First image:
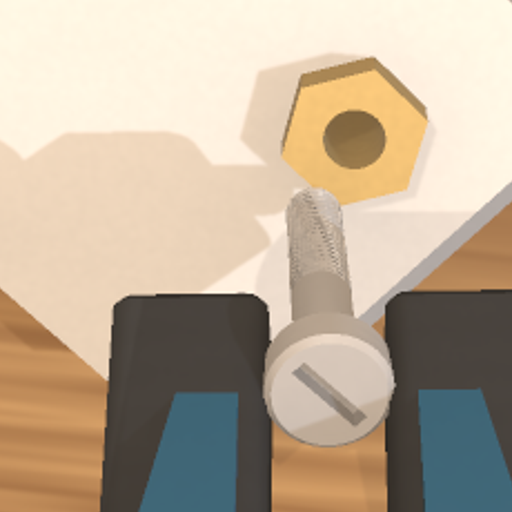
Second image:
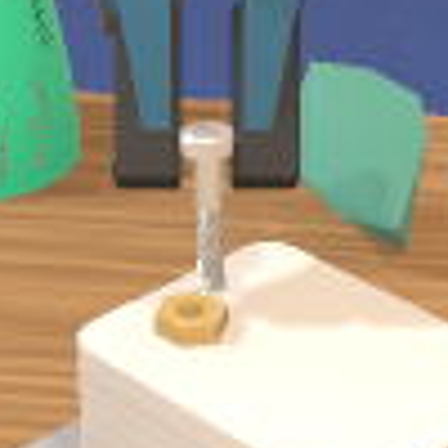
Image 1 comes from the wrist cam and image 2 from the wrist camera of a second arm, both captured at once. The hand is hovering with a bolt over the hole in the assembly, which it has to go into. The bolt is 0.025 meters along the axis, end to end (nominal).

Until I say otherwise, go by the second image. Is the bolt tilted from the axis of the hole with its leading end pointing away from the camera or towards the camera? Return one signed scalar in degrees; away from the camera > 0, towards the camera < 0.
-3.3
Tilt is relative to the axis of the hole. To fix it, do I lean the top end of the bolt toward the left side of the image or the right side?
Right side
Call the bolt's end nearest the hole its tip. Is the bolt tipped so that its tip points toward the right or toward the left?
Its tip points toward the right.
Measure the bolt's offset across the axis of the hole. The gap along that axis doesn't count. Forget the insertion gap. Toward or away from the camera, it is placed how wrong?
Too far away from the camera
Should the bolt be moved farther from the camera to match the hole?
No
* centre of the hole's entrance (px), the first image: (354, 139)
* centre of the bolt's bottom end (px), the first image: (313, 211)
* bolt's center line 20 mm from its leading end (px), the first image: (326, 355)
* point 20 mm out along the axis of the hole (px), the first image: (361, 254)
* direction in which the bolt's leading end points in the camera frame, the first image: [-0.05, -0.37, 0.93]
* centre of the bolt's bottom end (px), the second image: (211, 288)
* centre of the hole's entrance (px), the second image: (191, 309)
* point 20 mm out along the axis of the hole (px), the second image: (191, 183)
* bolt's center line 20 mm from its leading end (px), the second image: (207, 160)
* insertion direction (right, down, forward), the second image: [-0.02, 0.88, 0.48]
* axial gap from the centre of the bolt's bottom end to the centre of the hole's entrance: 0.3 mm
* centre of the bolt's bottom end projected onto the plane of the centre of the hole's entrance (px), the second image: (211, 290)
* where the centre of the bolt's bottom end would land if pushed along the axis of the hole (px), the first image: (313, 210)
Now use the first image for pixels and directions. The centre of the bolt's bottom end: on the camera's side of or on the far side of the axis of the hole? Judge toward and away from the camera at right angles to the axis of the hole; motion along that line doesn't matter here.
far side
